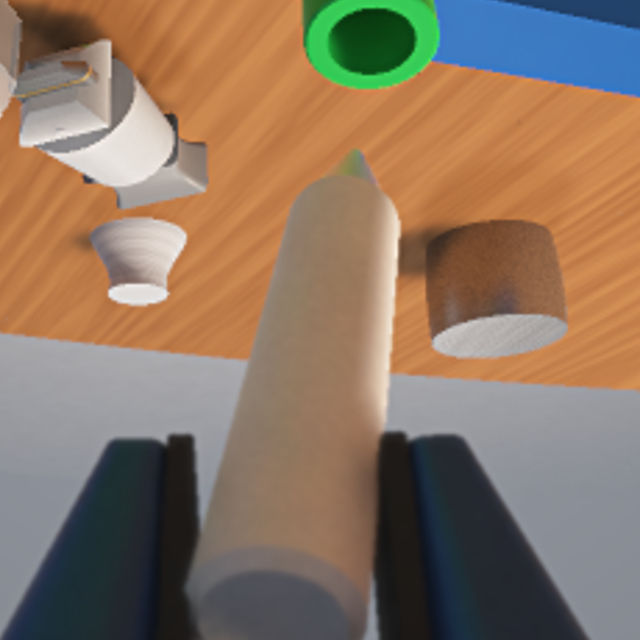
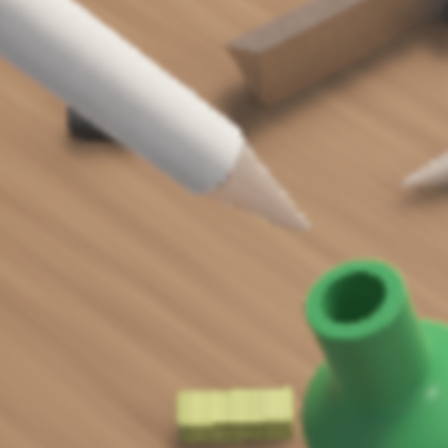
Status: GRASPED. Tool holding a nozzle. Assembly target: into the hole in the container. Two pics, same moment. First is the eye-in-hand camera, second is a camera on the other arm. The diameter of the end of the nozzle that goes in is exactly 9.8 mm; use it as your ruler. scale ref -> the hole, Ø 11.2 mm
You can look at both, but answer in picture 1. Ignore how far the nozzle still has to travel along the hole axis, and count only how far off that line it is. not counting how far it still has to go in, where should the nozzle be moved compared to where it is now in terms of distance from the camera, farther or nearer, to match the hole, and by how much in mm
farther, 1.3 mm
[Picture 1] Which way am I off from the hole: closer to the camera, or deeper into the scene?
Closer to the camera.
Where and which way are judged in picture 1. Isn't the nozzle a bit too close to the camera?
Yes
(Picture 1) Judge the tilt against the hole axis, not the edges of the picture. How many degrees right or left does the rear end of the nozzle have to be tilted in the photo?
5° right.
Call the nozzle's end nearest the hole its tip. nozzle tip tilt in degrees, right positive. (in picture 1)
5
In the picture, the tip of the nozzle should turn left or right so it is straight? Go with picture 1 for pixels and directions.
left
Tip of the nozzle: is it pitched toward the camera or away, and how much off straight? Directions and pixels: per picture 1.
Away, 26°
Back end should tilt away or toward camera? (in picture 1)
away
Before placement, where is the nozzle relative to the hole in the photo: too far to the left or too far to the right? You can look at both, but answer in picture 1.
It's too far to the left.
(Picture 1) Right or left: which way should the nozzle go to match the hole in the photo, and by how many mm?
Right, 3.3 mm
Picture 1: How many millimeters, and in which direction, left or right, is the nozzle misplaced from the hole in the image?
3.3 mm, left
